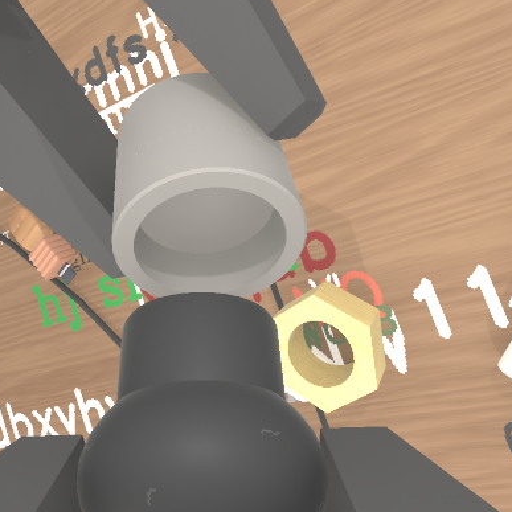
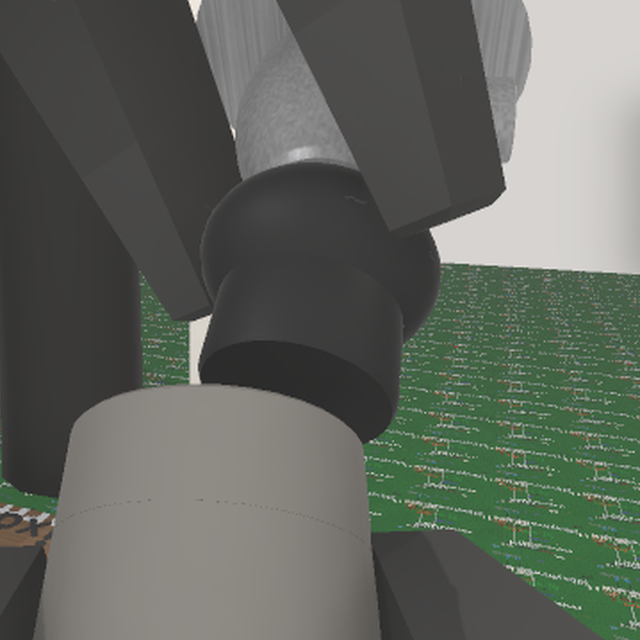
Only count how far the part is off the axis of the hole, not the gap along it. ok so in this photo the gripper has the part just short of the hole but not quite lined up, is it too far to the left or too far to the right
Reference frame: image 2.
too far to the right
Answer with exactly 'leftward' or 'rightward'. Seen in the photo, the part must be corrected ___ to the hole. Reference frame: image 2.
leftward
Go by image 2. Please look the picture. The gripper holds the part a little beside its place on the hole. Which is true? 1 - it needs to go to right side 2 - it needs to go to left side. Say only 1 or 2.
2
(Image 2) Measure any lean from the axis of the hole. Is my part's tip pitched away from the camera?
No.
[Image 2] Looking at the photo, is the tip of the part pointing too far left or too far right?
It's pointing too far left.
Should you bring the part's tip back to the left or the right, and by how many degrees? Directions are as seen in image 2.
The right, 11°
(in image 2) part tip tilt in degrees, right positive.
-11
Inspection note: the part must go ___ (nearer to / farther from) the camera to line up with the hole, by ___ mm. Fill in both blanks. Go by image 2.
Nearer to, 4.0 mm
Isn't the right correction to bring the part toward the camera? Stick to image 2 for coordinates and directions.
Yes
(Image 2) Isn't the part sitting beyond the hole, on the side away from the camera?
Yes
